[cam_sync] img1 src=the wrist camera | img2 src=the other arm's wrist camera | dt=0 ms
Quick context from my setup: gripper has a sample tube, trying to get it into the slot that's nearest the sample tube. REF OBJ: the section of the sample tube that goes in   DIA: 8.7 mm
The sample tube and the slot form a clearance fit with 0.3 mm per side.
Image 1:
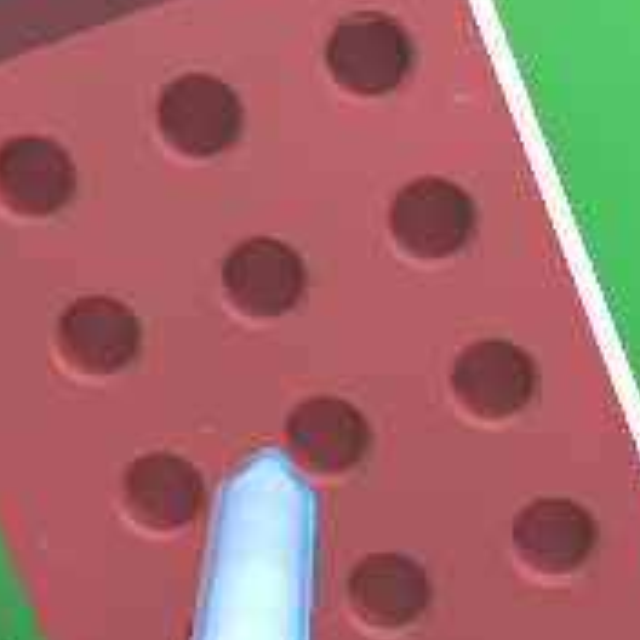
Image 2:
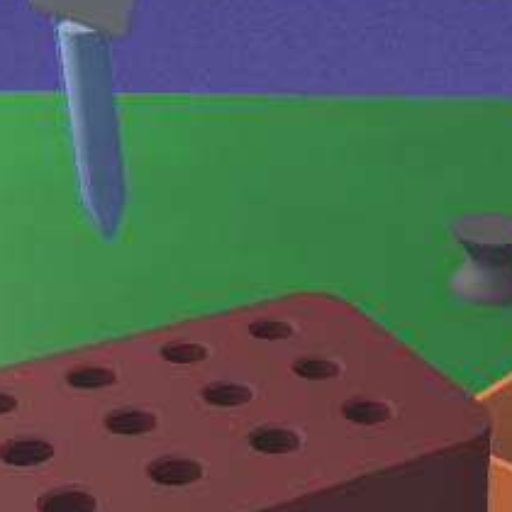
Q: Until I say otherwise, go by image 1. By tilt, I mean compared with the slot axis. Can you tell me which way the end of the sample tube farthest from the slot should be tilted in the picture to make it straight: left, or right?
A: Right
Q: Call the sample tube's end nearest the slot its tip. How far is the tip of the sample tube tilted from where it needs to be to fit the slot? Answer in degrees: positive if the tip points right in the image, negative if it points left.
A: +3°
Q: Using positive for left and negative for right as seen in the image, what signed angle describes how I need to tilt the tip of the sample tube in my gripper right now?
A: 3°
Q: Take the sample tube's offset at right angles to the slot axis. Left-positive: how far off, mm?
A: -1.2 mm
